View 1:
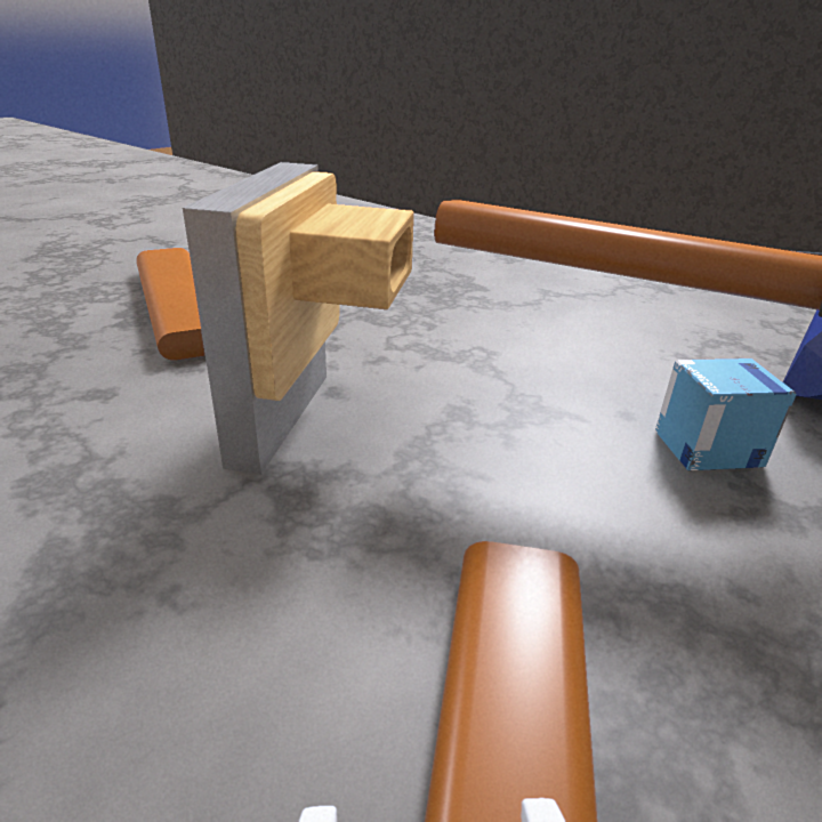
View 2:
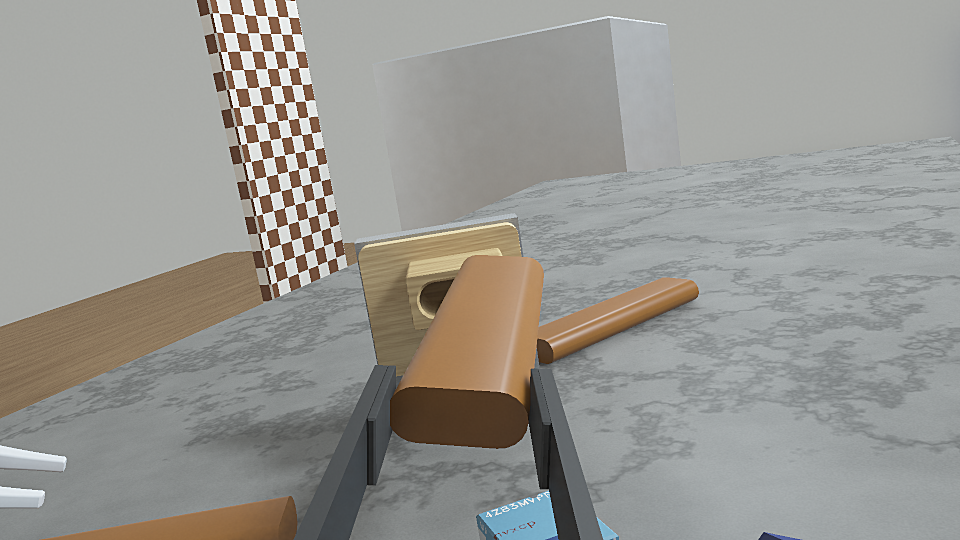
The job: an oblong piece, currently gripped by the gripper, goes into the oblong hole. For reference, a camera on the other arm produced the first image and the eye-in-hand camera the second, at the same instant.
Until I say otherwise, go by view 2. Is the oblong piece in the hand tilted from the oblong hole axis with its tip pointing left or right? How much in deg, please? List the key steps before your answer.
Tip at [501, 273]
50 mm back along its center line: [488, 315]
If it were straight, that would be at [515, 306]
The difference has a component of 26.4 px left
At about 3.3 px/mm, that's 26.4 / 3.3 = 8.0 mm
Its rear end leans asin(8.0 / 50) = 9° that way, so its tip points right
Answer: Right, 9°
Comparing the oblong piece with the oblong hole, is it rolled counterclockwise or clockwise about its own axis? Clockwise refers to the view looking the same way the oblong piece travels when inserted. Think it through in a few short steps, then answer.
Across its tip, its midline runs from [460, 271] to [543, 275]
Matched to the oblong hole, that would run from [461, 278] to [543, 268]
So it's rolled about 10° clockwise
Answer: Clockwise
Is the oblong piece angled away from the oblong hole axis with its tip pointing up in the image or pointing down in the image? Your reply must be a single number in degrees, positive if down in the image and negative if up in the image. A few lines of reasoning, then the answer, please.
Tip at [501, 273]
50 mm back along its center line: [488, 315]
If it were straight, that would be at [515, 306]
The difference has a component of 8.9 px down in the image
At about 3.21 px/mm, that's 8.9 / 3.21 = 2.8 mm
Its rear end leans asin(2.8 / 50) = 3° that way, so its tip points up in the image
Answer: -3
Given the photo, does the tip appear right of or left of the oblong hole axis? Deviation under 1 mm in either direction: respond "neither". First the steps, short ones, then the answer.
Tip at [501, 273], oblong hole at [459, 296]
Gap along the axis ≈ 12.3 mm
Pushed straight in, it lands at [499, 267]
Its miss has a component of 39.5 px right
Scale that way ≈ 2.62 px/mm
Offset = 39.5 / 2.62 = 15.1 mm
Answer: Right
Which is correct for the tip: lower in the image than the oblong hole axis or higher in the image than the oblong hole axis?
Higher
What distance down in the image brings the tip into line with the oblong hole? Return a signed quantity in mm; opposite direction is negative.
11.2
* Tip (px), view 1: [448, 221]
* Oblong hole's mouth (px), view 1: [401, 258]
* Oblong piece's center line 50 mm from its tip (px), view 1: [599, 246]
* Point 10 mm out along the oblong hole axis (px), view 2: [460, 302]
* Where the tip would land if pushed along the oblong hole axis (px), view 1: [412, 218]
